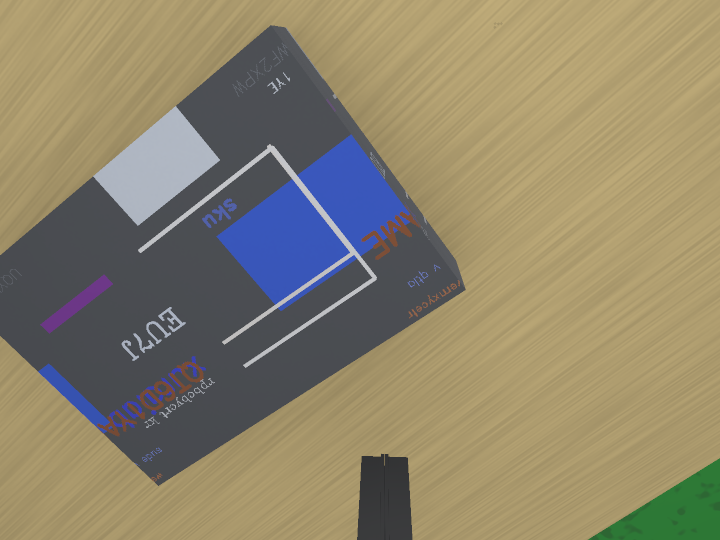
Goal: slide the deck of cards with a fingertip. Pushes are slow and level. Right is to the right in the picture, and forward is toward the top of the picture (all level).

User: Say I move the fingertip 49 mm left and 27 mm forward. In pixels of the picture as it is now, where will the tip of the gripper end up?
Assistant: [198, 378]

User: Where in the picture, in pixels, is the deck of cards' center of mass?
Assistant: [216, 276]

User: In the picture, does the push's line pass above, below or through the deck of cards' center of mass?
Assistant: Below it

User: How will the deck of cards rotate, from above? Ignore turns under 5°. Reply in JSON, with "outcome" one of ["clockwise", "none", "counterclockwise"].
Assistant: {"outcome": "clockwise"}

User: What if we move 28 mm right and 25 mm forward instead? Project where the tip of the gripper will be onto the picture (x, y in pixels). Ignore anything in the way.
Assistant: [492, 392]

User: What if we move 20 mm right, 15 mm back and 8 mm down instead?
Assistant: [451, 492]
